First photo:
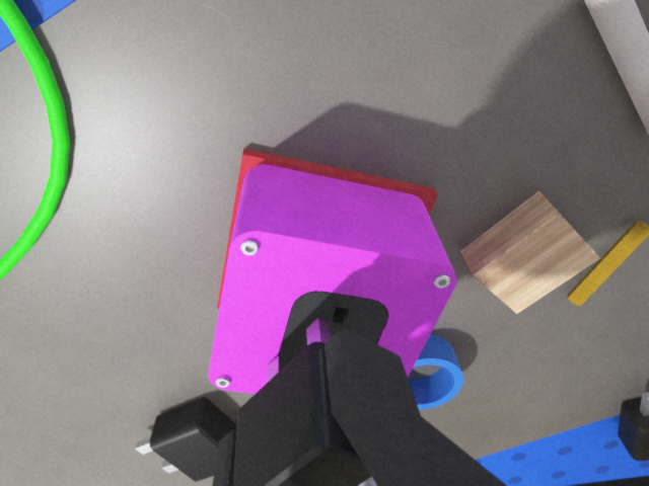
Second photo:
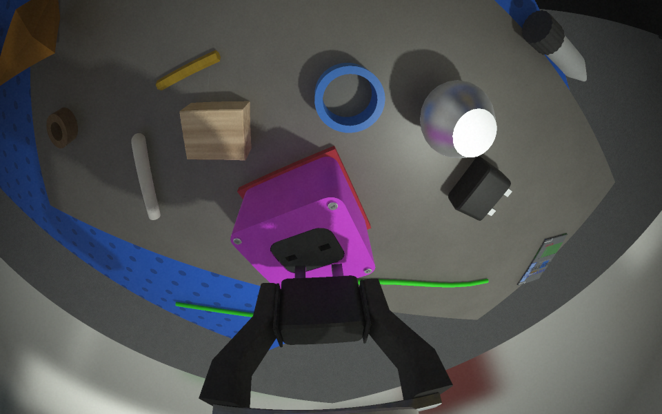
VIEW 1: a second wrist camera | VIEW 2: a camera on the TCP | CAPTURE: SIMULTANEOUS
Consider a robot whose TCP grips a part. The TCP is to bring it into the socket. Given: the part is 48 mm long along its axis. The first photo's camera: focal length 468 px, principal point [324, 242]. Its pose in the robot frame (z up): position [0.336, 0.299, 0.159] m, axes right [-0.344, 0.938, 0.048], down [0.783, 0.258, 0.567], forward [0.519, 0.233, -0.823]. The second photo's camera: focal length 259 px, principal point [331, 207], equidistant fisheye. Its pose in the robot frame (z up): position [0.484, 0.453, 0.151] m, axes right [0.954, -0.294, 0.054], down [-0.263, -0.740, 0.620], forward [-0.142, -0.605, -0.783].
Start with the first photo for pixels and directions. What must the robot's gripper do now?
Tilt the part's tail end 2° left and 4° toward the camera, pivoting on its tip. Twist it 23° counterclockwise, as seen from its tail end. Move the part 11.5 mm right and 1.4 mm away from the camera. Then slide it straight in.
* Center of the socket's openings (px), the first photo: [331, 339]
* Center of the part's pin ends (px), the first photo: [296, 344]
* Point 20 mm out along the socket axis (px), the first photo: [335, 388]
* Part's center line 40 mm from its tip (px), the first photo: [303, 464]
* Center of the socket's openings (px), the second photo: [307, 252]
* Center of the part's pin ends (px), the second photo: [318, 266]
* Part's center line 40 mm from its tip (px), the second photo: [321, 323]
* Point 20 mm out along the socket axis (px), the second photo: [307, 280]
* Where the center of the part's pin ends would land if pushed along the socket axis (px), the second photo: [318, 263]
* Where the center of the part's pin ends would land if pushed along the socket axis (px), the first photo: [296, 337]

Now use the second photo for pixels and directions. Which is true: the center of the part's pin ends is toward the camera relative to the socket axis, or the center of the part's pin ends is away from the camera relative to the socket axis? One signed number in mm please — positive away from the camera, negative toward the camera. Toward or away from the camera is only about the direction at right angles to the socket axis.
+9.6

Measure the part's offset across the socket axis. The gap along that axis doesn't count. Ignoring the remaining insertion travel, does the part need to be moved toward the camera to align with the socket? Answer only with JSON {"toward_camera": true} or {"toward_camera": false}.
{"toward_camera": true}
